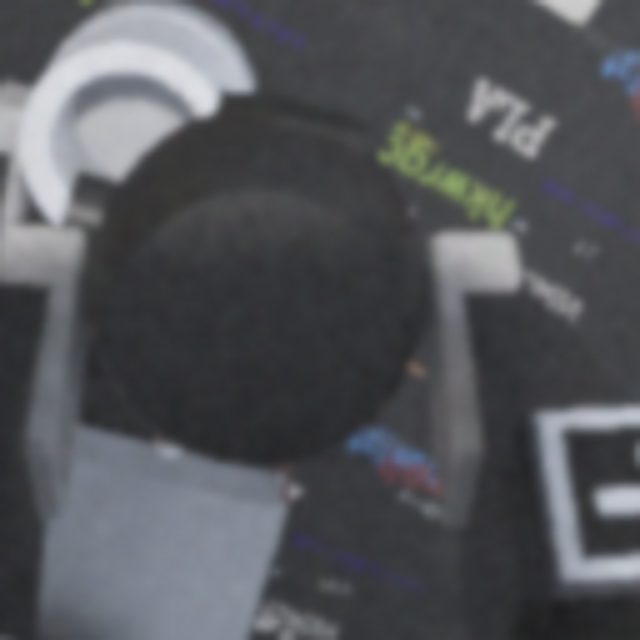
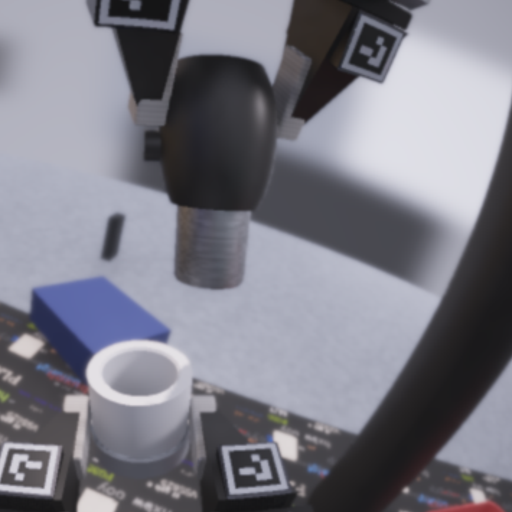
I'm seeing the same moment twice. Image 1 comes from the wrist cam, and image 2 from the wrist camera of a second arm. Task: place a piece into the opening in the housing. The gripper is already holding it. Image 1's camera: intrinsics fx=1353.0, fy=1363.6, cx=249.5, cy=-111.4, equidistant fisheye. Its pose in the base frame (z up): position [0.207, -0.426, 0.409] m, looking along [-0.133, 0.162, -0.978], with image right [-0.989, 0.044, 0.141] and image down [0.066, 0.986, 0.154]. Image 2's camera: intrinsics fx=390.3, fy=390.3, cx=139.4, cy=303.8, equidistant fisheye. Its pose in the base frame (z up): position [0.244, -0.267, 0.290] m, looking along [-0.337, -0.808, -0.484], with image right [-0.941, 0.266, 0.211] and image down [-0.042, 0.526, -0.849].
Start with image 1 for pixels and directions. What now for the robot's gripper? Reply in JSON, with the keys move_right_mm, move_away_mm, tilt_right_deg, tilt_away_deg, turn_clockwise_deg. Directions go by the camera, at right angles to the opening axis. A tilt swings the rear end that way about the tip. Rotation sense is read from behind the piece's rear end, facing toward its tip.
{"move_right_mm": -19.5, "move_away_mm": 10.0, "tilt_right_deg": -1, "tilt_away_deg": 7, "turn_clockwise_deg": 0}
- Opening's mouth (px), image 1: (125, 150)
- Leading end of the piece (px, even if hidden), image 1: (258, 191)
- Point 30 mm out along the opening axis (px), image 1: (92, 211)
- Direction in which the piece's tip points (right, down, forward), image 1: [0.01, 0.02, 1.00]
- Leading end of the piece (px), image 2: (208, 278)
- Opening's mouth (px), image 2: (139, 369)
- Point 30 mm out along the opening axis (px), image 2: (139, 283)
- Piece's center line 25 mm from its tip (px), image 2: (214, 194)
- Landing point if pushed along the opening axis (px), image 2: (201, 355)
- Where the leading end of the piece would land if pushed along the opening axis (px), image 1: (268, 136)
